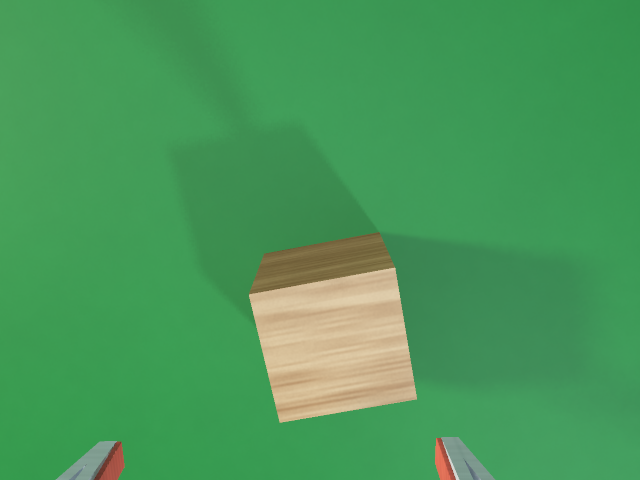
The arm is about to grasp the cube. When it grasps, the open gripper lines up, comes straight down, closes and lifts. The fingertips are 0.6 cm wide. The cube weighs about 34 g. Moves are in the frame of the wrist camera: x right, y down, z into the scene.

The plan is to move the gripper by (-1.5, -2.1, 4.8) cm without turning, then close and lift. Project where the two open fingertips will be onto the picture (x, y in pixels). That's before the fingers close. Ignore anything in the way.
(131, 320) and (350, 317)

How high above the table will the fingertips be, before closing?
1.8 cm

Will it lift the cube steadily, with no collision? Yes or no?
No
